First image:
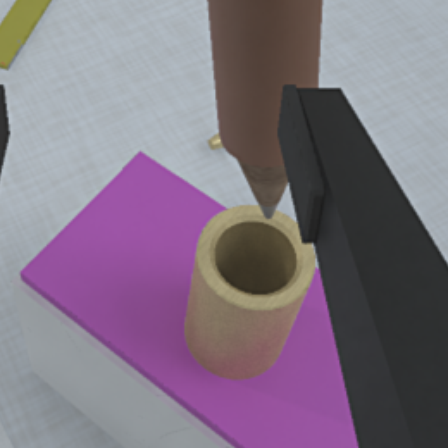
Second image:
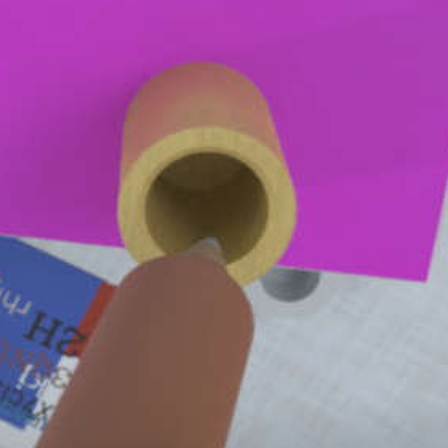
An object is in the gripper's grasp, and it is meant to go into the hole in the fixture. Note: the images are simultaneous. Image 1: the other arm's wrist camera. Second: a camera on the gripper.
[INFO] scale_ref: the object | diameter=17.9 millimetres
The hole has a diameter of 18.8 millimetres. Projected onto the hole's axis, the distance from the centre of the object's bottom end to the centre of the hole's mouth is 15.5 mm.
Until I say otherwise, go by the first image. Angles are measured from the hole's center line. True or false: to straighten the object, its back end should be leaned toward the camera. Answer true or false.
true
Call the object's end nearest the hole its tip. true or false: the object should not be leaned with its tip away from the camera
false
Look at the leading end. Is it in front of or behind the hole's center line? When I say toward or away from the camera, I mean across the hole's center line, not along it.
Behind
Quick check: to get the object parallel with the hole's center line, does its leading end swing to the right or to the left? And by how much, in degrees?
Left, 10 degrees
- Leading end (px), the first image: (268, 215)
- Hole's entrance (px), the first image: (256, 254)
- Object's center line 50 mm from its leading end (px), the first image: (265, 38)
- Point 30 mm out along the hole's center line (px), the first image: (277, 181)
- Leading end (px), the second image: (211, 243)
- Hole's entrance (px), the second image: (206, 213)
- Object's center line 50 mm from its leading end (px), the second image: (148, 408)
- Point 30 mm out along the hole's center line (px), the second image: (215, 289)
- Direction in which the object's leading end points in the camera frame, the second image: [0.25, -0.35, 0.90]
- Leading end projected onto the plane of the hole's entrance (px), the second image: (207, 207)
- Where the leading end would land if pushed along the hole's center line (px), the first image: (258, 251)
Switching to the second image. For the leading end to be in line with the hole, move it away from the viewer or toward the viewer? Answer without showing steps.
Away
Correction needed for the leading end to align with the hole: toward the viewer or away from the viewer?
Away
